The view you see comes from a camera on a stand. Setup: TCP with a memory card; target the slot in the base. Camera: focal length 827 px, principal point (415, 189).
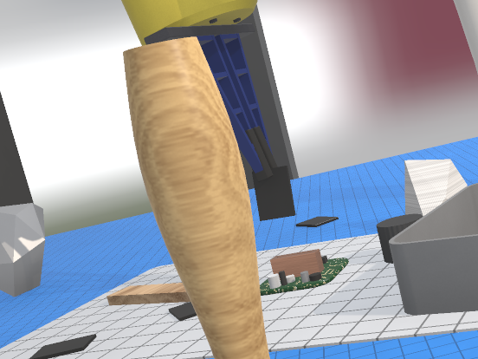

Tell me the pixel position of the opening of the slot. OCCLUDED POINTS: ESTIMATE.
(294, 254)
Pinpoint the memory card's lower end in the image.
(277, 218)
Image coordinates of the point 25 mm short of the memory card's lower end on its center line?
(271, 179)
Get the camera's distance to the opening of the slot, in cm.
53.6 cm
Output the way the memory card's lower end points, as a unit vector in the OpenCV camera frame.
[0.16, 0.99, 0.00]
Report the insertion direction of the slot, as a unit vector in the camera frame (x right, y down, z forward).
[0.21, 0.96, 0.16]
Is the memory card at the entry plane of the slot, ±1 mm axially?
No
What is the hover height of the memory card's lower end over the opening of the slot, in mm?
25 mm
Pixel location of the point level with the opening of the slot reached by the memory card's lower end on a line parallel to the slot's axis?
(287, 255)
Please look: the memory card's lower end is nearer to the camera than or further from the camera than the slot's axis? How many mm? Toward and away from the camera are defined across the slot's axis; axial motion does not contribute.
Can't tell exactly from this view: probably between 5 mm nearer and 8 mm further. A closer look or another angle would help.
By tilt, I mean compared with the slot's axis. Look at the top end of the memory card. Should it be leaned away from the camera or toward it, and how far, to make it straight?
Toward the camera, 8 degrees
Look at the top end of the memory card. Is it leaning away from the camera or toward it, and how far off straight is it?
Away from the camera, 8 degrees
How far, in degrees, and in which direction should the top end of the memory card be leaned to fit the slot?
5° to the left
